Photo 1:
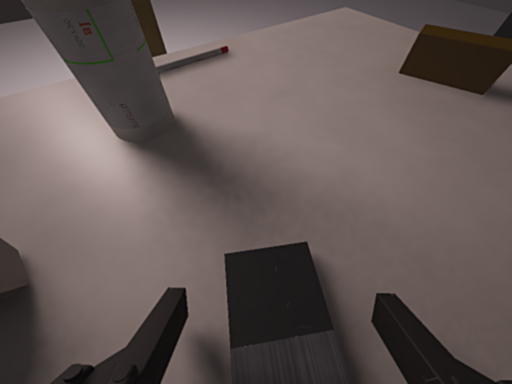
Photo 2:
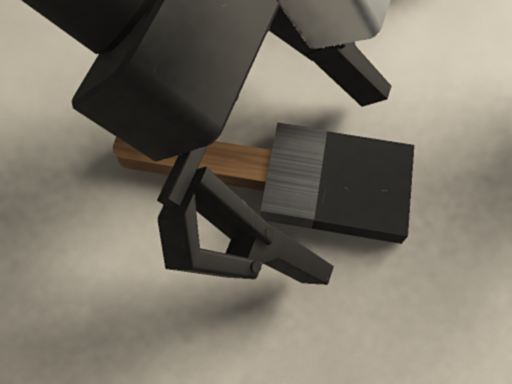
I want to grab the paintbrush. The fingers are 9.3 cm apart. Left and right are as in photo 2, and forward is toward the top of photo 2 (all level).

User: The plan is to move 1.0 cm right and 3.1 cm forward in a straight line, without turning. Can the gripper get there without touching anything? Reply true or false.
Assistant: false
